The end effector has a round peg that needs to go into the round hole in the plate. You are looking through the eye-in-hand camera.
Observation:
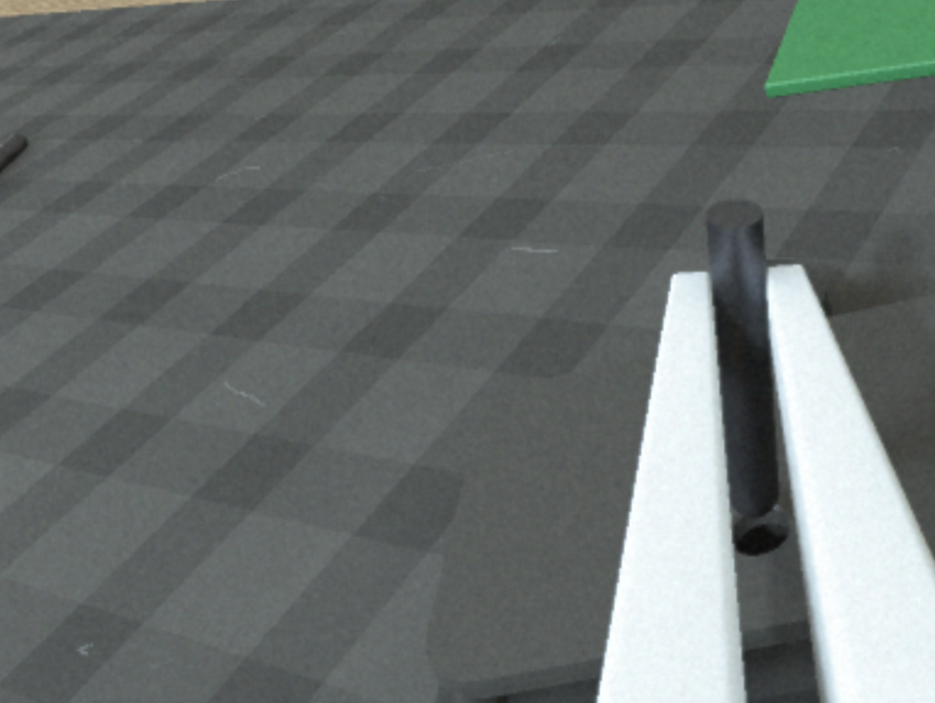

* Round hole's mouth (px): x=759, y=529
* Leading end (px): x=754, y=510
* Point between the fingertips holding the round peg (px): x=739, y=296
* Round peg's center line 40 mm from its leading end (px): x=736, y=254
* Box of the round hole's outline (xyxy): [729, 506, 789, 552]
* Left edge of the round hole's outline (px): x=730, y=539
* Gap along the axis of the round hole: 2.1 mm
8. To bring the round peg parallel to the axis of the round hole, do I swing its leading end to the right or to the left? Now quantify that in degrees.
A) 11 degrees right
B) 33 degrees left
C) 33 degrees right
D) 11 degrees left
A
